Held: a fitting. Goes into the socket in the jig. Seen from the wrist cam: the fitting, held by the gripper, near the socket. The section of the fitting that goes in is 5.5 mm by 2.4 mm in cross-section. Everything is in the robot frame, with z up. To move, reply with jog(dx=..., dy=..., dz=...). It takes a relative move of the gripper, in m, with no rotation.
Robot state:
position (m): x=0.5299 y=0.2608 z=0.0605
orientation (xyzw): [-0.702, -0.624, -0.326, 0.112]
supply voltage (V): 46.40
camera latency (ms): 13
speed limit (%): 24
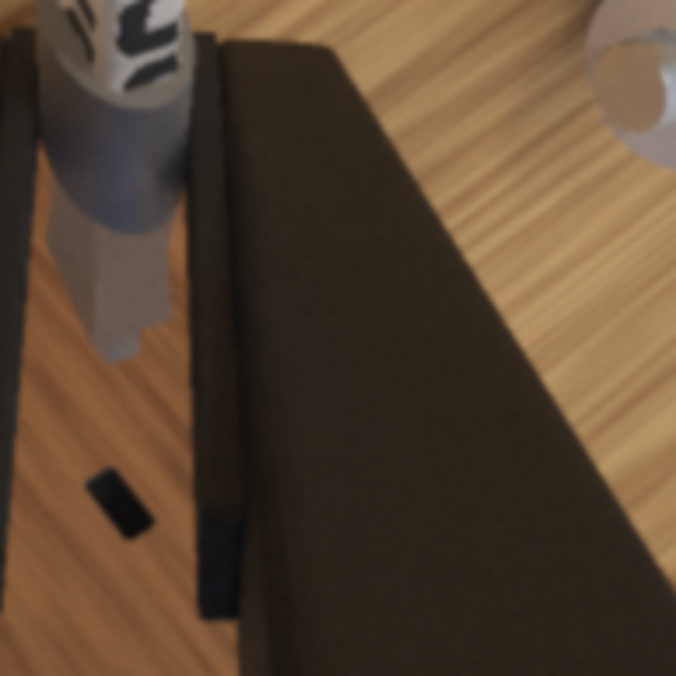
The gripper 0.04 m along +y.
jog(dx=0.0000, dy=0.0400, dz=0.0000)
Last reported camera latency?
13 ms
